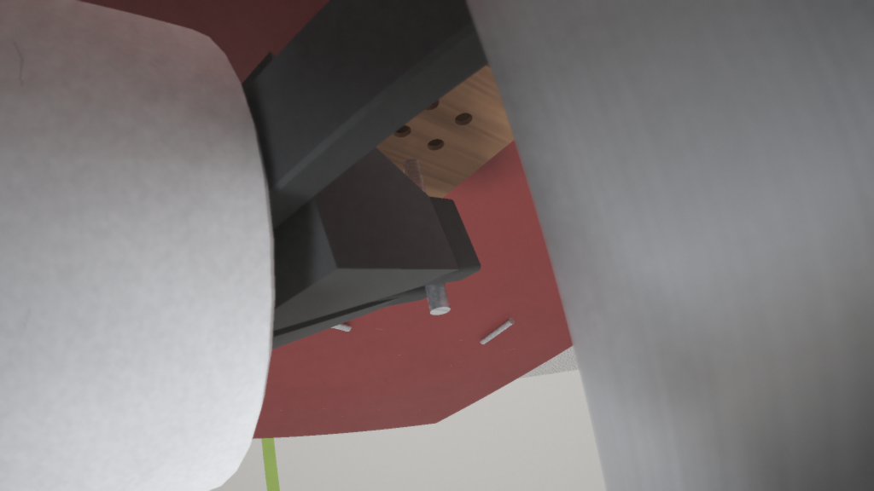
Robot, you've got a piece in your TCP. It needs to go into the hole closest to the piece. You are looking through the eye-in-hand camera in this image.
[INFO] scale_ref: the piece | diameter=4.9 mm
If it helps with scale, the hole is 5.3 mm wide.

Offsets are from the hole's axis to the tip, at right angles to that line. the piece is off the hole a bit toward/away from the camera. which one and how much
away, 1.1 mm

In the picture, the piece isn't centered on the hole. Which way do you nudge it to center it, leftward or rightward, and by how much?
Leftward, 0.7 mm

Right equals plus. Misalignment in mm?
0.7 mm
